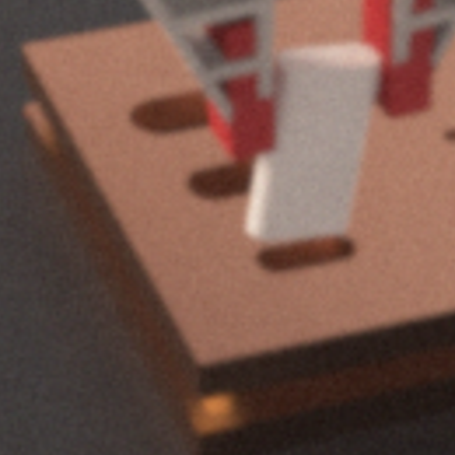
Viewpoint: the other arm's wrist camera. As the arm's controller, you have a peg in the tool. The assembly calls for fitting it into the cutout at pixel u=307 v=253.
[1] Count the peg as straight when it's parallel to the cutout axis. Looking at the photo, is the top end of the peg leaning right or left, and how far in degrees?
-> Right, 6°

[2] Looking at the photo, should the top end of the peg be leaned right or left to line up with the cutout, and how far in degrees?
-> Left, 6°

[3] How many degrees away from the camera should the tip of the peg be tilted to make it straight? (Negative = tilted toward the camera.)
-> 3°

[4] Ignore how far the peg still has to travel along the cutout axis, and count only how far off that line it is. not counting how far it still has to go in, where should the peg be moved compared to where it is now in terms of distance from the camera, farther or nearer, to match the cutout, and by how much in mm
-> farther, 13.8 mm

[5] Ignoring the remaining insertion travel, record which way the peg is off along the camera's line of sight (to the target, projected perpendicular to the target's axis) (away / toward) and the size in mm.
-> Toward, 13.8 mm

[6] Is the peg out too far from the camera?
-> No

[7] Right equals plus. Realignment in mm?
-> 1.6 mm

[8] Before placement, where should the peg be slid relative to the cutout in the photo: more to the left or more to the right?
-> It should be slid more to the right.
